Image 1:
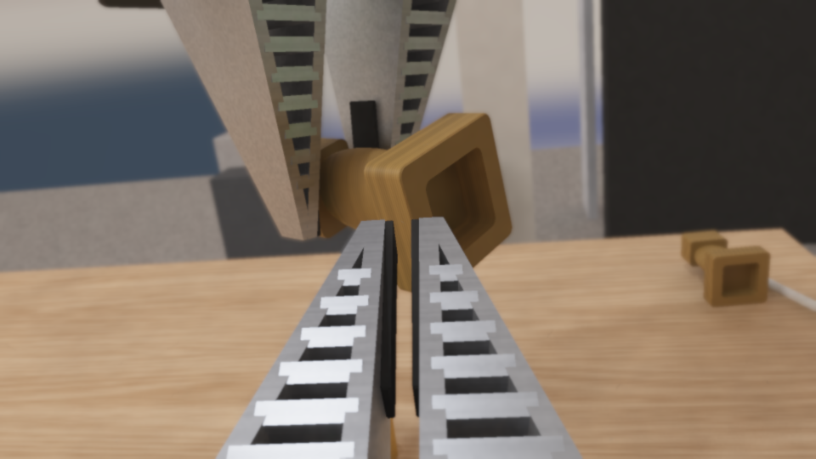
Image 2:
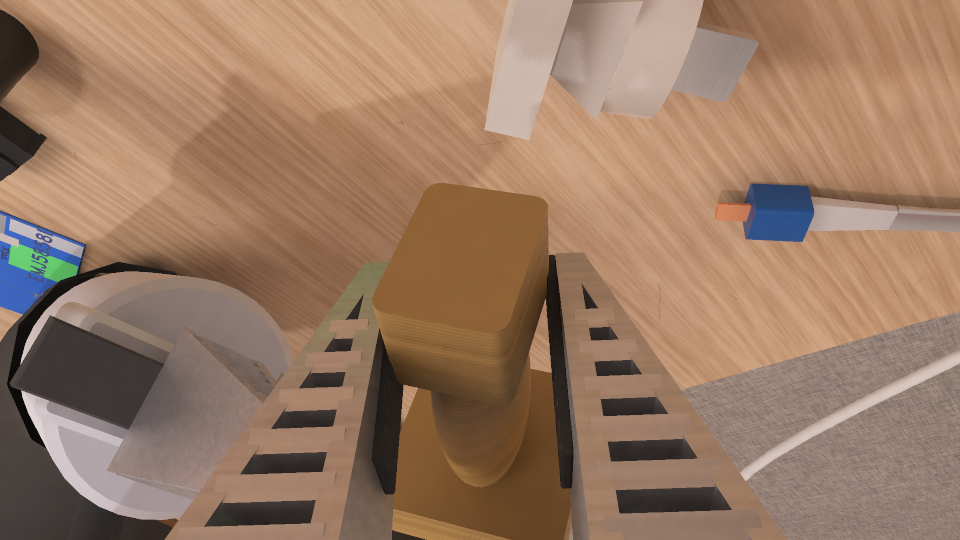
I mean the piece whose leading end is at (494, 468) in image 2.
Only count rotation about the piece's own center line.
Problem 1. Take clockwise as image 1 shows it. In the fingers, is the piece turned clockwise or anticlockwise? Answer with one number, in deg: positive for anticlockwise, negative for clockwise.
17
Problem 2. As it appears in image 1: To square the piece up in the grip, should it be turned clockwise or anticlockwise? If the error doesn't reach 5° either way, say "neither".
clockwise
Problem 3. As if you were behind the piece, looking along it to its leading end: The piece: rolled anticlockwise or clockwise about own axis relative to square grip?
clockwise
